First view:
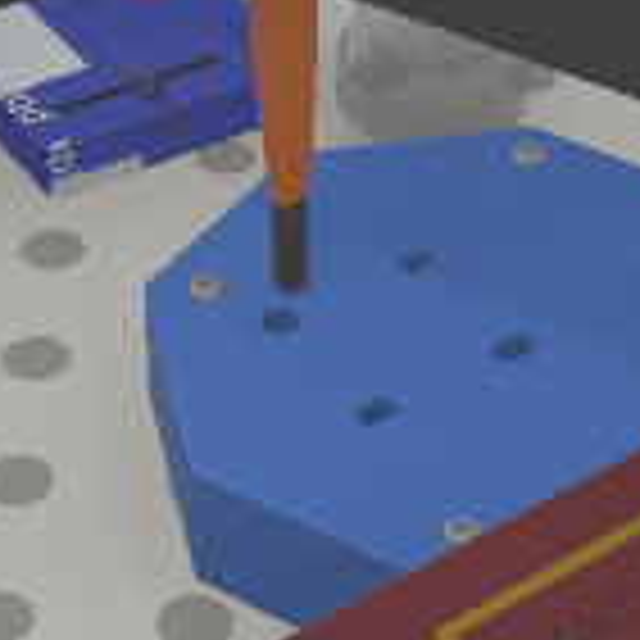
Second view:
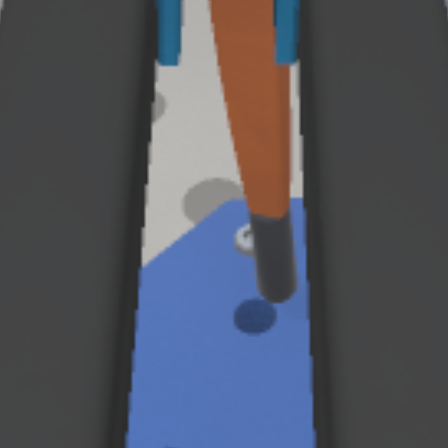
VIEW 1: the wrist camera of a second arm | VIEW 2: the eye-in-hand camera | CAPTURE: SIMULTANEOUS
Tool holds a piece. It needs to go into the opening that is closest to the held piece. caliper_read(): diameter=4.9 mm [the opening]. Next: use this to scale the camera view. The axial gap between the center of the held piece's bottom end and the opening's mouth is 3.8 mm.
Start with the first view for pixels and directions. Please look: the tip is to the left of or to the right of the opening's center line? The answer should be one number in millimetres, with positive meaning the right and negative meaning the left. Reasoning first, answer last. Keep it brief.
Tip at (291, 283), opening at (280, 320)
Gap along the axis ≈ 3.8 mm
Pushed straight in, it lands at (290, 308)
Its miss has a component of 10.2 px to the right
Scale that way ≈ 8.33 px/mm
Offset = 10.2 / 8.33 = 1.2 mm
=> 1.2
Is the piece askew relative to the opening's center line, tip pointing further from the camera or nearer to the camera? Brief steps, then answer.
If it were straight, the piece would be seen about 52° from end-on
It's seen about 48° from end-on
Its top leans 52 - 48 = 4° nearer to the camera, so its tip points further from the camera
=> Further
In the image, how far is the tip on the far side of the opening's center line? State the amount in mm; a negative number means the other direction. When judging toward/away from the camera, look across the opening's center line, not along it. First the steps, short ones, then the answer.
The first view: tip at (291, 283), opening at (280, 320)
The second view: tip at (278, 290), opening at (254, 316)
Let g be the gap along the axis, d the offset away from the first view's camera, and s the offset to the right in the first view
s ≈ 1.2 mm
In the first view it looks 4.4 mm out along the axis: 0.77 g + 0.64 d = 4.4
In the second view it looks 2.6 mm across the axis (right is positive): 0.85 d + 0.52 s = 2.6
Solving: g = 3.8 mm, d = 2.3 mm
=> 2.3
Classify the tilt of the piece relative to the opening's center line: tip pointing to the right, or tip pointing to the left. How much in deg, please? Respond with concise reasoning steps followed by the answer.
Tip at (291, 283)
30 mm back along its center line: (285, 72)
If it were straight, that would be at (295, 64)
The difference has a component of 9.3 px to the left
At about 9.27 px/mm, that's 9.3 / 9.27 = 1.0 mm
Its top leans asin(1.0 / 30) = 2° that way, so its tip points to the right
=> Right, 2°
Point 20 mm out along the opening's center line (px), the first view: (282, 182)
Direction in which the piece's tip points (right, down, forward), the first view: [0.00, 0.64, 0.77]
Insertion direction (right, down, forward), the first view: [-0.03, 0.68, 0.73]
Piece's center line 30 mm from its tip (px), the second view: (256, 87)
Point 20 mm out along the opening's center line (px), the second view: (251, 188)
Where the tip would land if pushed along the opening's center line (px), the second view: (278, 313)
